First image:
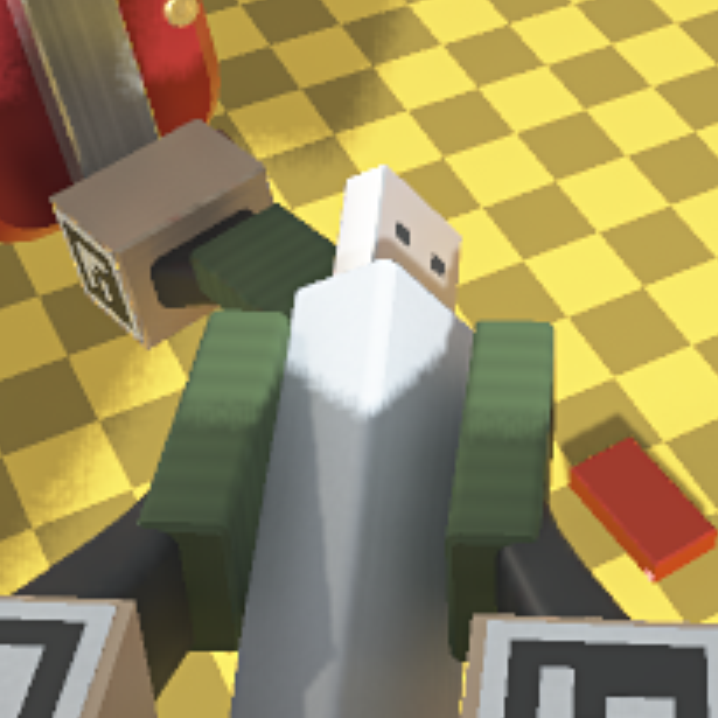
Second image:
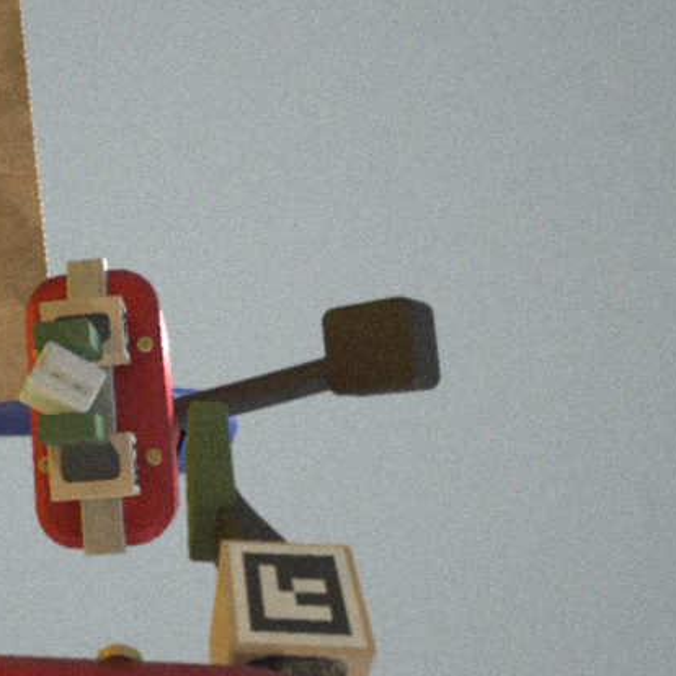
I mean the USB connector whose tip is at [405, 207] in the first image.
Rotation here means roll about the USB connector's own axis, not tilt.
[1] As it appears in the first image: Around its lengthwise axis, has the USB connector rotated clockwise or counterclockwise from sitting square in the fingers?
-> counterclockwise
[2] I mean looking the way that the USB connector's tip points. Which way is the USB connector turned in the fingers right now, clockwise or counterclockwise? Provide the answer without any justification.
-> counterclockwise
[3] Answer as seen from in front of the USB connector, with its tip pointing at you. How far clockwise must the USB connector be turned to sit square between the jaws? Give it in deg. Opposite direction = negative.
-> -32
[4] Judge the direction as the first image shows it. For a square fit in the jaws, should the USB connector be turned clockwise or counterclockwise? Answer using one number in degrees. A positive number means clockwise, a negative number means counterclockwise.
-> +32
